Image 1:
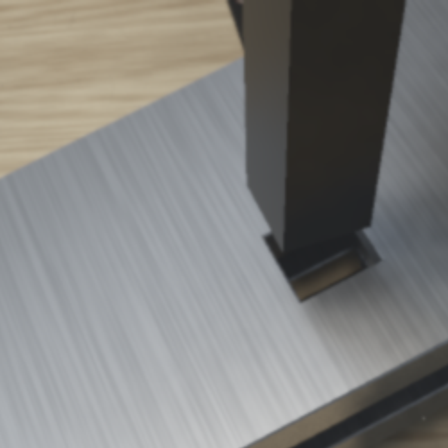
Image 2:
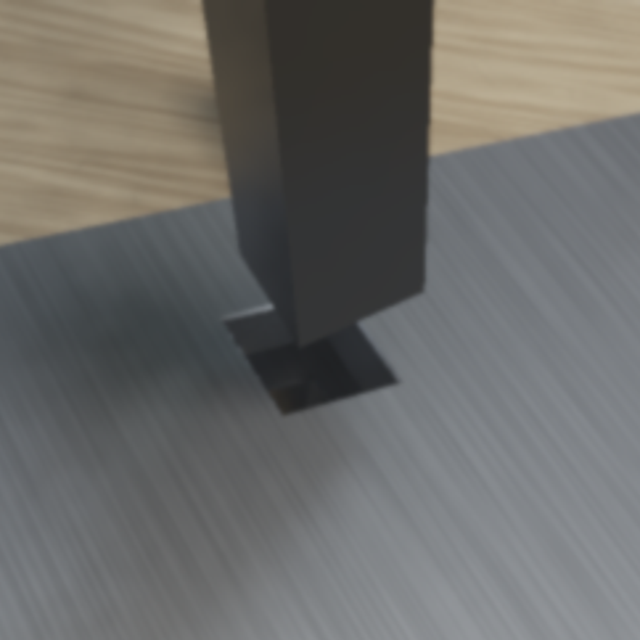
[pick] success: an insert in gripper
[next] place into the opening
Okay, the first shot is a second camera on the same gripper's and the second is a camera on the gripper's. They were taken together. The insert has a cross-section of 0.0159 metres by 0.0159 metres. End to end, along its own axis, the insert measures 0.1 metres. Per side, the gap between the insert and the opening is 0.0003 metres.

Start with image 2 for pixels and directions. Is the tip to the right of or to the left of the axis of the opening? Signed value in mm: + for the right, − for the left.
-0.1
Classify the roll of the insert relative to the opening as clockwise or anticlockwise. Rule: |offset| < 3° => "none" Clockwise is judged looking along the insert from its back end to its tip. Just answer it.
none
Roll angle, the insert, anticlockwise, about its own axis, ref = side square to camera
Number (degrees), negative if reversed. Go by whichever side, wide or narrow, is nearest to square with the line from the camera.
24
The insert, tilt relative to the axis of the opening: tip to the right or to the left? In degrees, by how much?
right, 13°
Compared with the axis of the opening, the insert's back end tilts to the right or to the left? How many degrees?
left, 13°
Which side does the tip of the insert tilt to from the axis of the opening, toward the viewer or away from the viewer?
away
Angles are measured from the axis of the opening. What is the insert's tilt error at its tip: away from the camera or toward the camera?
The tip is off by 9° away from the camera.
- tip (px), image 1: (308, 205)
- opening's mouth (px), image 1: (321, 247)
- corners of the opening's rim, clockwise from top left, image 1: (263, 236), (341, 196), (382, 259), (300, 301)
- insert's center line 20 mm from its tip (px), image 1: (314, 108)
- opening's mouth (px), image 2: (311, 349)
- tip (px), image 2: (330, 272)
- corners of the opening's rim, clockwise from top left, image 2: (222, 318), (336, 290), (400, 381), (283, 414)
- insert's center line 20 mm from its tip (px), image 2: (322, 136)
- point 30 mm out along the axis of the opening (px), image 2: (366, 142)
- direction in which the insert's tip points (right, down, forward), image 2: [0.10, 0.44, 0.89]
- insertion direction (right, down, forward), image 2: [-0.15, 0.53, 0.83]
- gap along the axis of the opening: 12.2 mm
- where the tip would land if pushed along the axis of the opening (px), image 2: (310, 348)
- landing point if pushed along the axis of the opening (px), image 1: (322, 248)
